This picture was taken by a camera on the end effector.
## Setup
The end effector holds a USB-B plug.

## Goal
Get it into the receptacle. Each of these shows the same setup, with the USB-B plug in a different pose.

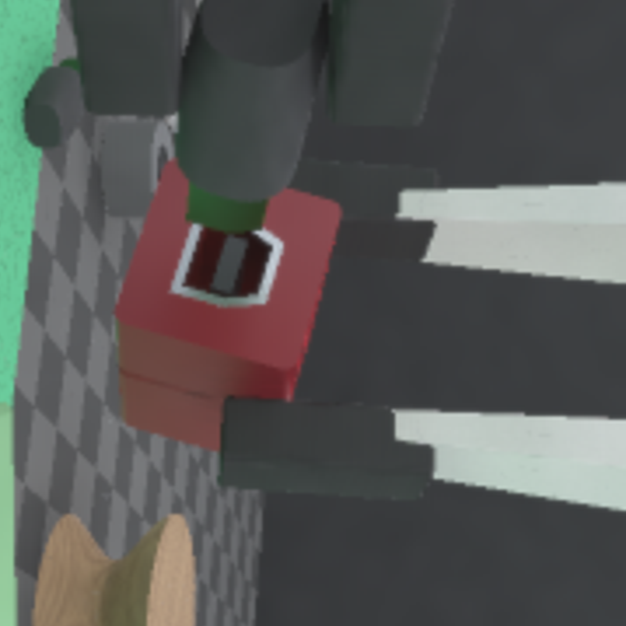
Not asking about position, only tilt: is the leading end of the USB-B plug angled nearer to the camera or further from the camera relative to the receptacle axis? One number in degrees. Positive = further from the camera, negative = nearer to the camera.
0.4

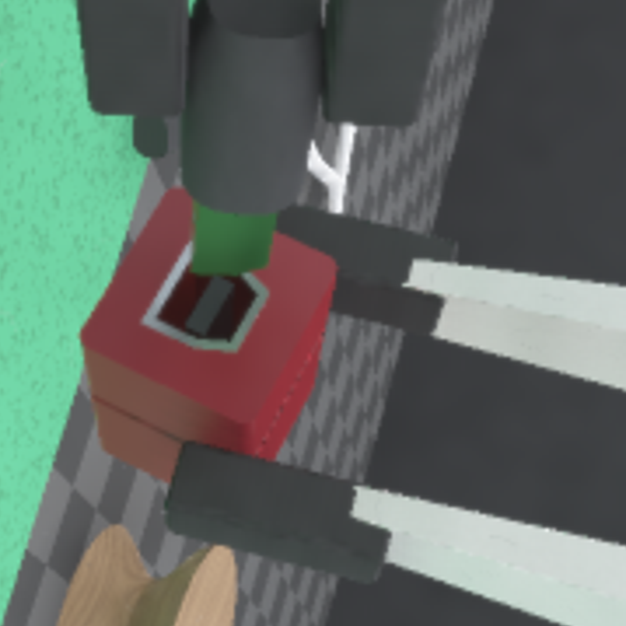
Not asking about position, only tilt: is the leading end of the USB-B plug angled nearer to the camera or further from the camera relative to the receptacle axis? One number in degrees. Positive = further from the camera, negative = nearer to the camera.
-11.9

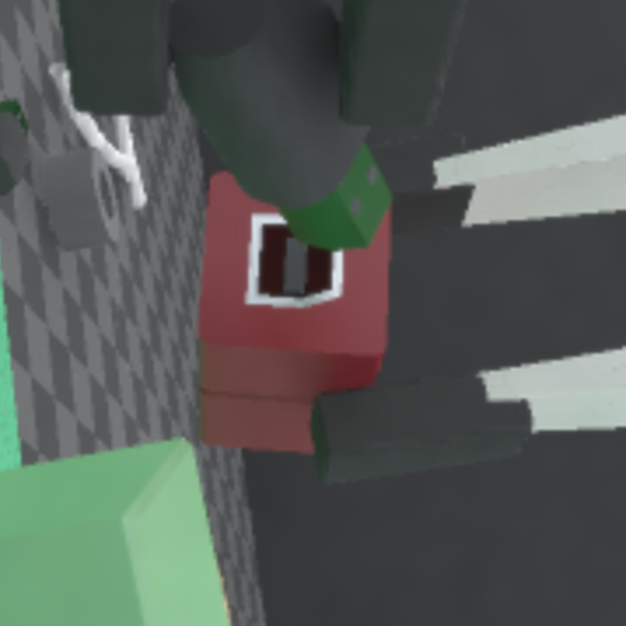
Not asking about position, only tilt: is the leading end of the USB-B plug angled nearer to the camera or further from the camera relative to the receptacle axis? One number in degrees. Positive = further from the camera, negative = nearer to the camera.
-2.4

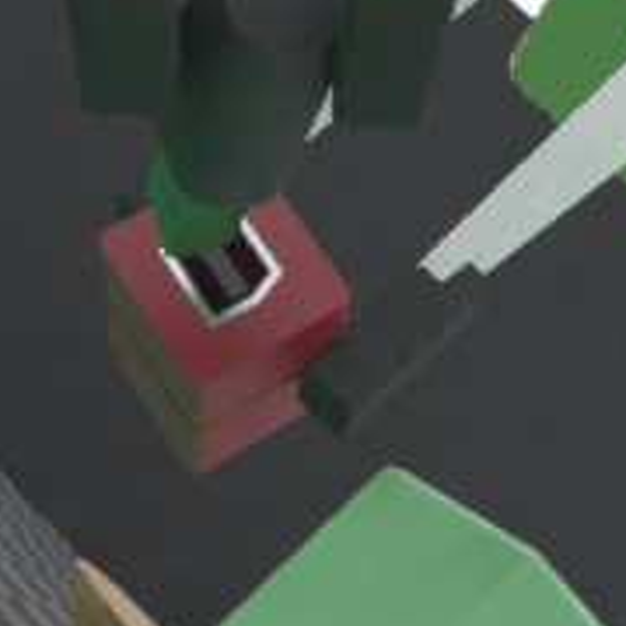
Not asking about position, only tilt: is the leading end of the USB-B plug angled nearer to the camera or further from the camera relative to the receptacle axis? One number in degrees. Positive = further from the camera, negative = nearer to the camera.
-7.9

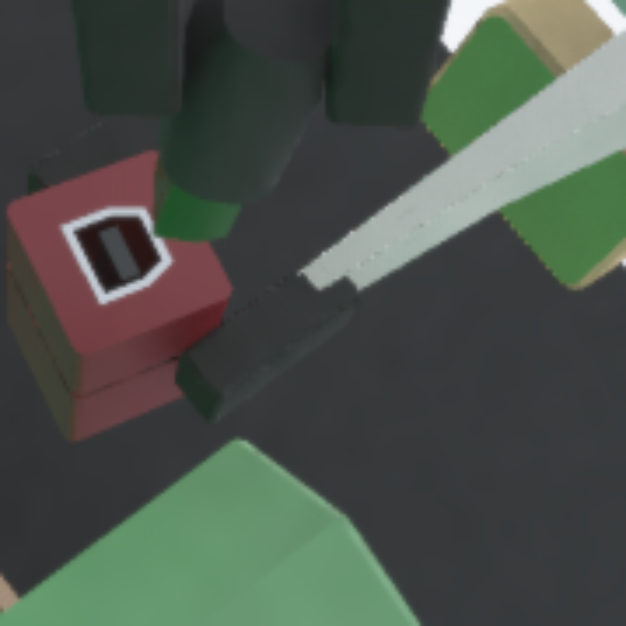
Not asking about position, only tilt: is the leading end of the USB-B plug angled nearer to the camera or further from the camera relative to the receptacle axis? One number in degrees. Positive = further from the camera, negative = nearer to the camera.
-5.0

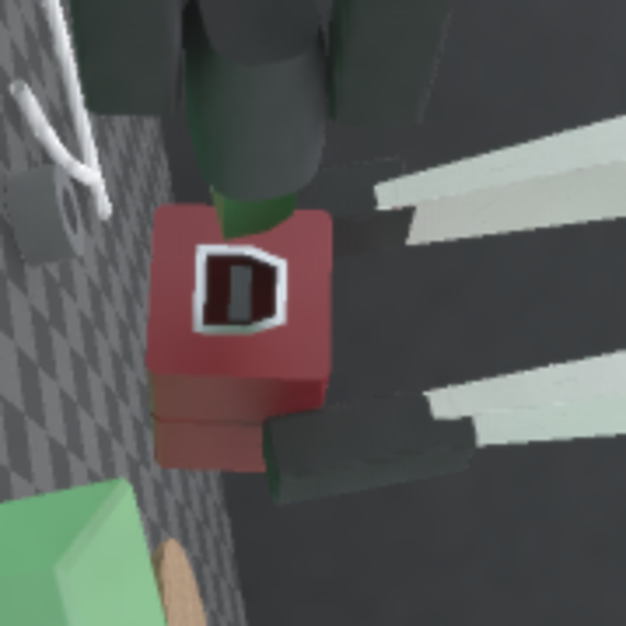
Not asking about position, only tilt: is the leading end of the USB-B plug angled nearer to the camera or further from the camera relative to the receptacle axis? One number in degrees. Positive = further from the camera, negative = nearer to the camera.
0.9

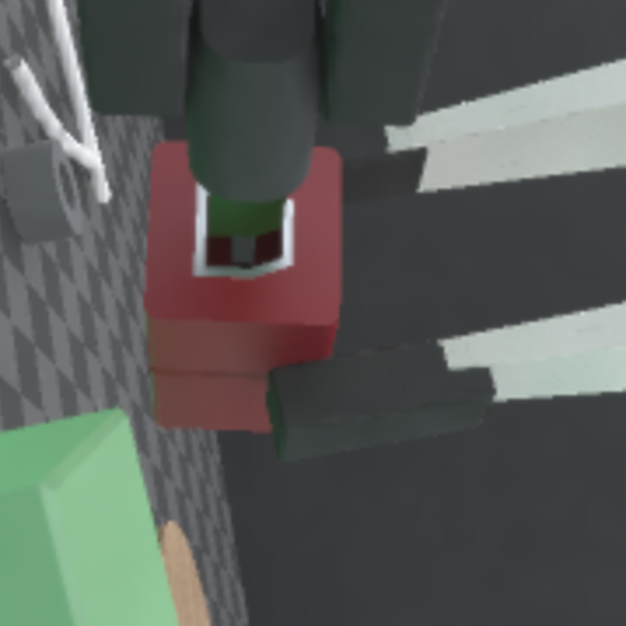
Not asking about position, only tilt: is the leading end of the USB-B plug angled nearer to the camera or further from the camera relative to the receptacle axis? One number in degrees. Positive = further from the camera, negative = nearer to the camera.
0.0

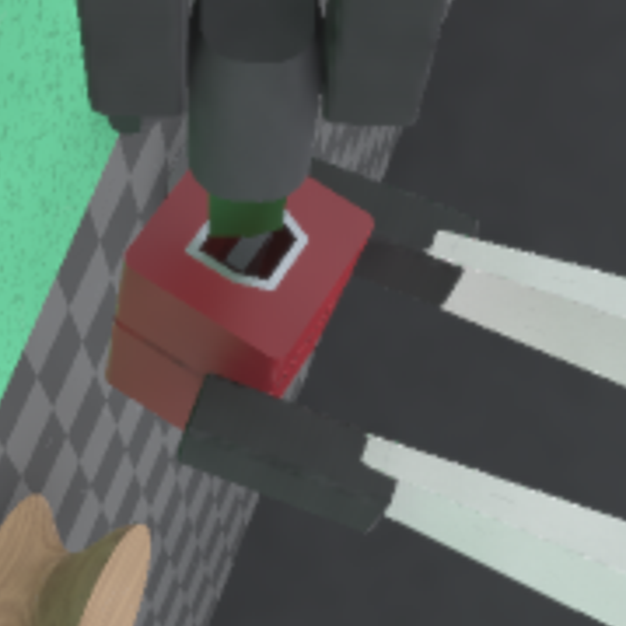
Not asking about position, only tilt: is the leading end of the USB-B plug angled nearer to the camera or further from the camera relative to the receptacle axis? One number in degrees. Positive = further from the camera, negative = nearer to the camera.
2.4
